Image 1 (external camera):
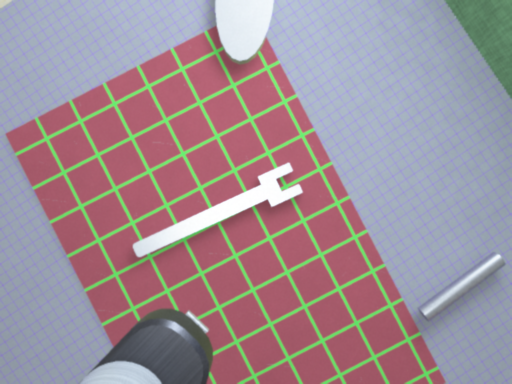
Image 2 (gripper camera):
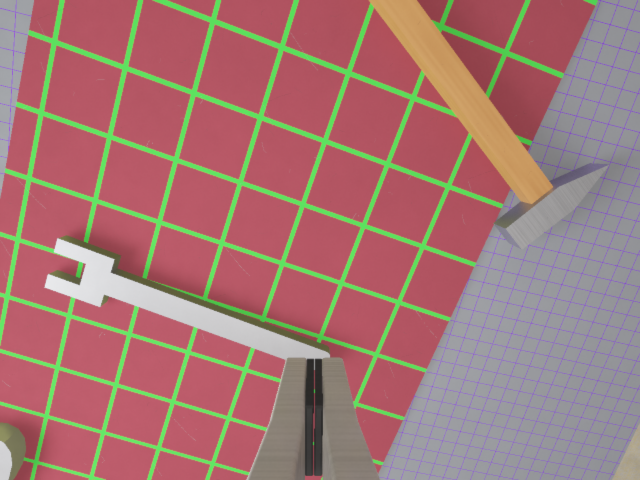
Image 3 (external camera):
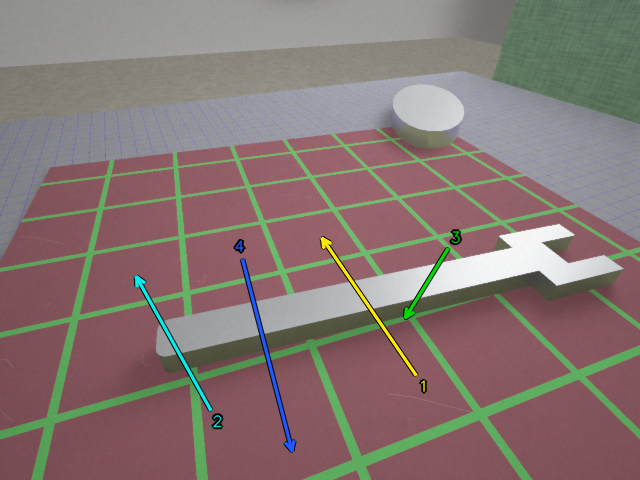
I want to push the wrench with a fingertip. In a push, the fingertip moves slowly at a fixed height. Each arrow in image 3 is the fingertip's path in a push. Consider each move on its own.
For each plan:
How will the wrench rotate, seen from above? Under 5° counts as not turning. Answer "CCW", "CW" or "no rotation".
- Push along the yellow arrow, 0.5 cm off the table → CW
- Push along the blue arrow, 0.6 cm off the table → CCW
